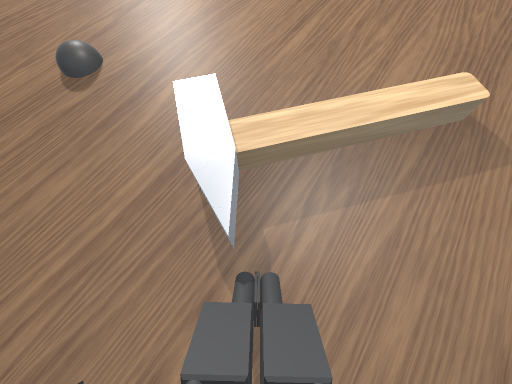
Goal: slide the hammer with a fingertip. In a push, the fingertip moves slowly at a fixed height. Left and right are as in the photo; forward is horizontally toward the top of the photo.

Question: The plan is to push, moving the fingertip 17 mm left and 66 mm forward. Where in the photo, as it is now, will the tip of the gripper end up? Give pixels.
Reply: [231, 176]

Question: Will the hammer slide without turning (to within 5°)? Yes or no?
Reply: No
